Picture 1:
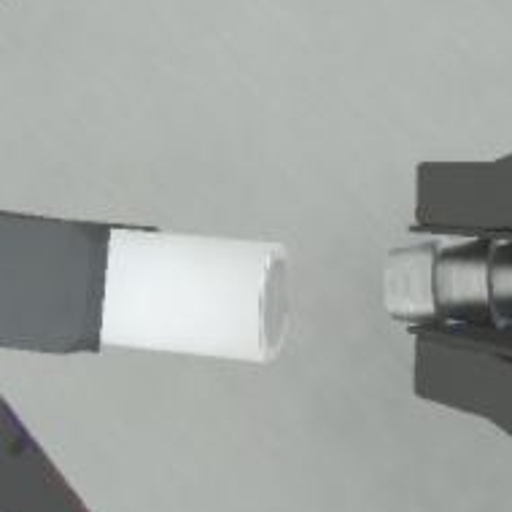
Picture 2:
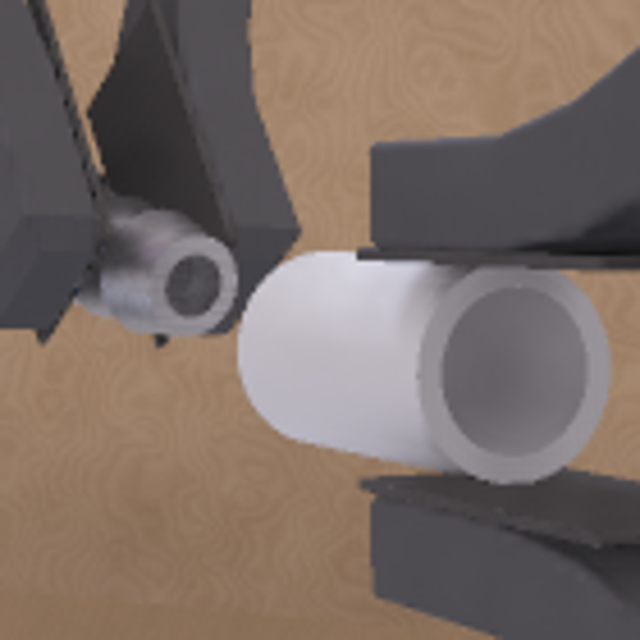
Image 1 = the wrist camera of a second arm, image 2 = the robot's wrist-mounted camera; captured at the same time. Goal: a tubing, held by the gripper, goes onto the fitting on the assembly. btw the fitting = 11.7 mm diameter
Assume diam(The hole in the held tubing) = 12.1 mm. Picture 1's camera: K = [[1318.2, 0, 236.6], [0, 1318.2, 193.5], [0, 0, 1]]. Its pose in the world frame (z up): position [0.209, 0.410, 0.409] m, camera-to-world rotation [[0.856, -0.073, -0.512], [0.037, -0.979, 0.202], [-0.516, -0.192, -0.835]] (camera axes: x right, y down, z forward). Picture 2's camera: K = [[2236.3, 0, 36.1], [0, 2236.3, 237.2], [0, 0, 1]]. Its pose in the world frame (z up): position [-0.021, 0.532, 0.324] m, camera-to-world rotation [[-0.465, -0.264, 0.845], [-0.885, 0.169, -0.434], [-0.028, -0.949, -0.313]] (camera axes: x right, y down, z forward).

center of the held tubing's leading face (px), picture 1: [276, 303]
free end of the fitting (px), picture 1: [395, 284]
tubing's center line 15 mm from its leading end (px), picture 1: [170, 292]
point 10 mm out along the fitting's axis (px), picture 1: [322, 286]
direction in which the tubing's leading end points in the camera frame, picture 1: [0.96, 0.08, -0.28]
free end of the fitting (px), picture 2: [193, 285]
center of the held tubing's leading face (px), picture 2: [322, 347]
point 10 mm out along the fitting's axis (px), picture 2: [254, 309]
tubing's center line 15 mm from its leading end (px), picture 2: [415, 359]
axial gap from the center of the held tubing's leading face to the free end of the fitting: 17.4 mm
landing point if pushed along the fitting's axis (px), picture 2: [211, 304]
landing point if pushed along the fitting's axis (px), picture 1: [401, 300]
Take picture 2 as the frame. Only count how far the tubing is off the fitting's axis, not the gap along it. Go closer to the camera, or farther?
Closer.
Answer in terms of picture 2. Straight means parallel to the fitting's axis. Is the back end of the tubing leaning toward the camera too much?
Yes
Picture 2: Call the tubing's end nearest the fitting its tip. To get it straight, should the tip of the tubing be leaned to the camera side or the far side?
Lean it 9.9° to the camera side.
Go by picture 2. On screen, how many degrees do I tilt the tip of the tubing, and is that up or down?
6.7°, up
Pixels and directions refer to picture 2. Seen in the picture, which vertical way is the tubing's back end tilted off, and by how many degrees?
Up, 6.7°
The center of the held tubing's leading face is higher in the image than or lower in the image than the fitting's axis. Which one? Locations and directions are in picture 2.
lower
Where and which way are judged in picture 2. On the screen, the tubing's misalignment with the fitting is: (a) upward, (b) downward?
(b) downward
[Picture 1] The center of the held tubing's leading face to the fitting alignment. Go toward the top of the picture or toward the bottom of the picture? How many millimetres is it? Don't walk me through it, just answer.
2.0 mm up
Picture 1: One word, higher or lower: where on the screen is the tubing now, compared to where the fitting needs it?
lower
